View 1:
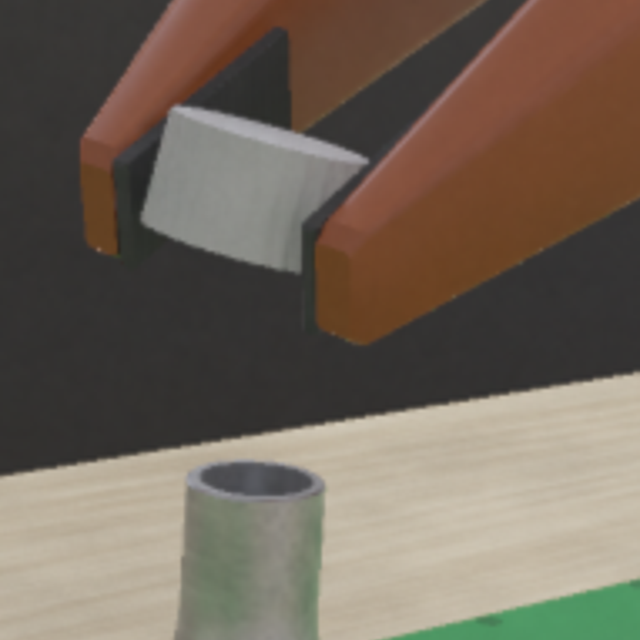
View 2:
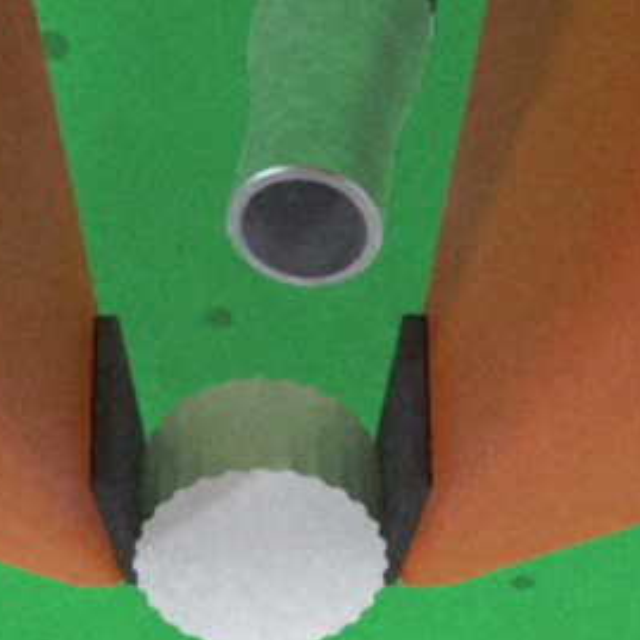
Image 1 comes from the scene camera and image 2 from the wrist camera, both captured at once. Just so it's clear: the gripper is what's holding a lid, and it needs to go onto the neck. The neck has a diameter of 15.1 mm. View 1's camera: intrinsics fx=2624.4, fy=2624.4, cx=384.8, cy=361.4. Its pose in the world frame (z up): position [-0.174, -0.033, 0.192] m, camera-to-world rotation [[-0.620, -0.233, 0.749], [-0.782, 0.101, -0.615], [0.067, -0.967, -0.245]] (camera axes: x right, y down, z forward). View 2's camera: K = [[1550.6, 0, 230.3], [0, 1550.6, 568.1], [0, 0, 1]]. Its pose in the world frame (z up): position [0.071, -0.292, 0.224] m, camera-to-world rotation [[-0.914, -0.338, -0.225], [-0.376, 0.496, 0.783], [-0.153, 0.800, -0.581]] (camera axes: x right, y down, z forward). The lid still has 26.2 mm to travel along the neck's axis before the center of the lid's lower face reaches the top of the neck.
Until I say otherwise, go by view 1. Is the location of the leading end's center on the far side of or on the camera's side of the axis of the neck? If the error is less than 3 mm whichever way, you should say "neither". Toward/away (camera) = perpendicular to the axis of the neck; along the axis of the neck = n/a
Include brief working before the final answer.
View 1: leading end at (240, 246), neck at (256, 479)
View 2: leading end at (260, 472), neck at (303, 230)
Let g be the gap along the axis, d the offset away from view 1's camera, and s the offset to the right in view 1
s ≈ -3.0 mm
In view 1 it looks 23.9 mm out along the axis: 0.96 g + 0.29 d = 23.9
In view 2 it looks 21.4 mm out along the axis: 0.67 g - 0.59 d - 0.45 s = 21.4
Solving: g = 26.2 mm, d = -4.3 mm
Answer: camera's side
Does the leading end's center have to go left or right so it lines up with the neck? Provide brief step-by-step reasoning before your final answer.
Leading end at (240, 246), neck at (256, 479)
Gap along the axis ≈ 26.2 mm
Pushed straight on, it lands at (227, 489)
Its miss has a component of 28.1 px left
Scale that way ≈ 9.41 px/mm
Offset = 28.1 / 9.41 = 3.0 mm
Answer: right
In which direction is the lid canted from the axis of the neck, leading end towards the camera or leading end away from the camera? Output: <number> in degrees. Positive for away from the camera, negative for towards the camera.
-4
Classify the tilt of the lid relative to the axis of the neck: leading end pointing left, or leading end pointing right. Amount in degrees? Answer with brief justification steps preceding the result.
Leading end at (240, 246)
10 mm back along its center line: (266, 152)
If it were straight, that would be at (246, 150)
The difference has a component of 20.4 px right
At about 9.78 px/mm, that's 20.4 / 9.78 = 2.1 mm
Its rear end leans asin(2.1 / 10) = 12° that way, so its leading end points left
Answer: 12 deg left
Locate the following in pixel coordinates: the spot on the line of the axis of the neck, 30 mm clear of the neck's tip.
(271, 204)
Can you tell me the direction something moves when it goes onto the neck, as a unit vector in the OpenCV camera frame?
[-0.07, 0.97, 0.24]
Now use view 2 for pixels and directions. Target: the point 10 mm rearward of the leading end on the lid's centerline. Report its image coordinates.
(260, 549)
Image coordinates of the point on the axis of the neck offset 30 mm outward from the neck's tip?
(259, 468)
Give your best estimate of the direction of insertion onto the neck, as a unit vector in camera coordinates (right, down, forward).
[0.15, -0.80, 0.58]
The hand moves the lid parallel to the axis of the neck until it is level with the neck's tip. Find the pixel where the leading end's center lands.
(298, 269)
